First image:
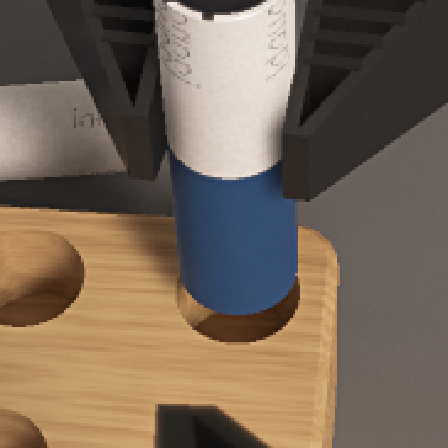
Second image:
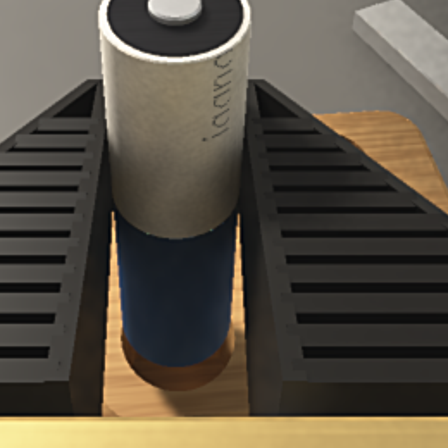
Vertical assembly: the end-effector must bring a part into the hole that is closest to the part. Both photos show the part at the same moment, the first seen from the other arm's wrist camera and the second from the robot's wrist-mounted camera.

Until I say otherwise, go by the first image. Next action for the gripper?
It's lined up and straight, so guide it straight in.
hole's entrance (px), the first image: (237, 292)
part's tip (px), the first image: (238, 268)
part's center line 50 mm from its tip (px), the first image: (226, 47)
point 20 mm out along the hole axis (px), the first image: (233, 214)
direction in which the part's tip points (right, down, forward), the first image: [0.12, 0.63, 0.77]
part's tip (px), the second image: (176, 315)
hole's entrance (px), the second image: (177, 334)
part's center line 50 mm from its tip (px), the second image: (175, 100)
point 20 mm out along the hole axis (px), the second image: (178, 264)
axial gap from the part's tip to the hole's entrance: 6.2 mm
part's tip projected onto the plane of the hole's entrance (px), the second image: (176, 335)
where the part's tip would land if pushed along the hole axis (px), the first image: (239, 291)
